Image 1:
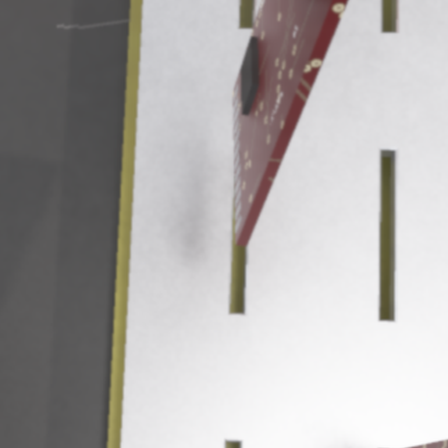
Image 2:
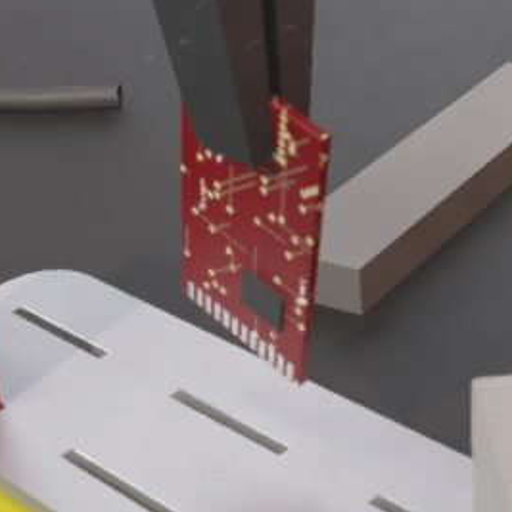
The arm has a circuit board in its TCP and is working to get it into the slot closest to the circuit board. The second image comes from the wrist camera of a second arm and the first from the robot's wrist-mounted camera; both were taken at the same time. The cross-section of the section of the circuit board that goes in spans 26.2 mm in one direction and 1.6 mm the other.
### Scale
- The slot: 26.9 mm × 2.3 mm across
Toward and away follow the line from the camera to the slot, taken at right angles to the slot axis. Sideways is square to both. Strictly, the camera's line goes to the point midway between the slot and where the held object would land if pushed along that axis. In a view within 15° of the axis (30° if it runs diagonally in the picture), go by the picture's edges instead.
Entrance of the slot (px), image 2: [227, 420]
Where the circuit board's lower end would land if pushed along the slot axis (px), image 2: [253, 424]
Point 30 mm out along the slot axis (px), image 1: [262, 169]
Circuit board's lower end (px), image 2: [242, 336]

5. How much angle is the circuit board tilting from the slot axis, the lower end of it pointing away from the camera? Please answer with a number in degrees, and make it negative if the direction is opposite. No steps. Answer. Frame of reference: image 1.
-20
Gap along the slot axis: 16.6 mm

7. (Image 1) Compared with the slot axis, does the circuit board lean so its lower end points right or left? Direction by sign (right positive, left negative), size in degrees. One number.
-1
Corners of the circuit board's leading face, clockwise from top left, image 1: [232, 93], [243, 94], [247, 247], [235, 246]
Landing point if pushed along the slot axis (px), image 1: [229, 199]
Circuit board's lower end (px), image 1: [239, 167]
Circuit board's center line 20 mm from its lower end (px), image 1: [272, 72]
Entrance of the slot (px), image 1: [240, 227]

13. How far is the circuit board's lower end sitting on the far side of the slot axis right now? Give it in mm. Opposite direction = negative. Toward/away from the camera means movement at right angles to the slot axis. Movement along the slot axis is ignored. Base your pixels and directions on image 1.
3.7

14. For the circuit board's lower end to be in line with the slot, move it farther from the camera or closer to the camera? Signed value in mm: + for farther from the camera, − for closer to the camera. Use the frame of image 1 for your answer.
-3.7
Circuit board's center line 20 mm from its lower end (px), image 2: [246, 244]
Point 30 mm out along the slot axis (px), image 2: [204, 256]

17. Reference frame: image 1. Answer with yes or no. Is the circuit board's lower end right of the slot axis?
No

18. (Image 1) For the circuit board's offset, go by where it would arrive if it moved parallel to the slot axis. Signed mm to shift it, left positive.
-3.0 mm
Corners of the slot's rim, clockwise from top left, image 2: [168, 394], [179, 388], [289, 447], [279, 453]
